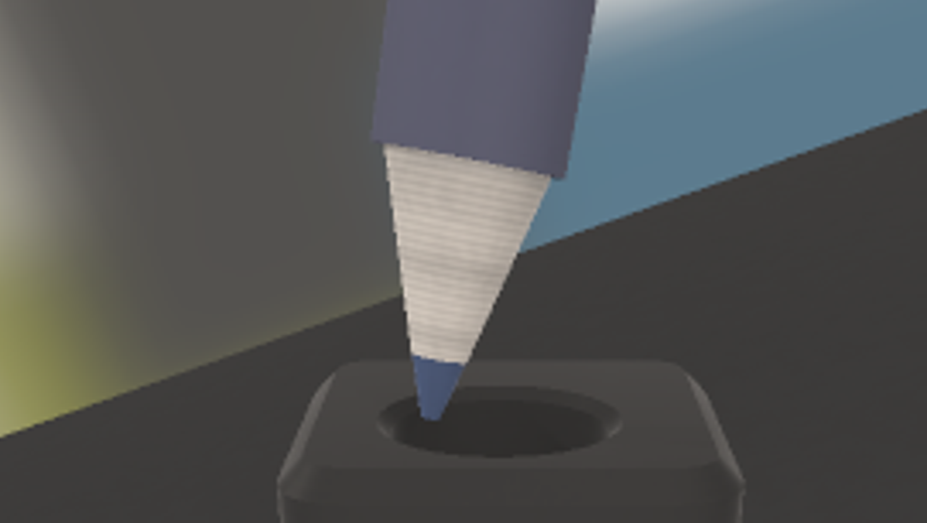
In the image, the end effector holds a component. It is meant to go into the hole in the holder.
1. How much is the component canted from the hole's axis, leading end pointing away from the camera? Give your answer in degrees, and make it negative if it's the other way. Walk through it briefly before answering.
If it were straight, the component would be seen about 74° from end-on
It's seen about 82° from end-on
Its rear end leans 82 - 74 = 8° away from the camera, so its leading end points towards the camera
So: -8
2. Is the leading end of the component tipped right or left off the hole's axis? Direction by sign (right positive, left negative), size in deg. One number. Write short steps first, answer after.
Leading end at (430, 418)
20 mm back along its center line: (475, 110)
If it were straight, that would be at (420, 106)
The difference has a component of 55.3 px right
At about 15.32 px/mm, that's 55.3 / 15.32 = 3.6 mm
Its rear end leans asin(3.6 / 20) = 10° that way, so its leading end points left
So: -10
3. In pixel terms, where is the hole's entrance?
(499, 418)
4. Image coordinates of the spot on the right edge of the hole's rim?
(609, 417)
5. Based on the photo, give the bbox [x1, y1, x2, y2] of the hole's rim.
[388, 388, 610, 453]
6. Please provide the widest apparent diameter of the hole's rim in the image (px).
221 px
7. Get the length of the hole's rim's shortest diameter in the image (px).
65 px
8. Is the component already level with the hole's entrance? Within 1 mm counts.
yes
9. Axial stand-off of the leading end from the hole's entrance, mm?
0.7 mm
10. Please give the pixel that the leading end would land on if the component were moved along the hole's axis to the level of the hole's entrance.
(430, 427)
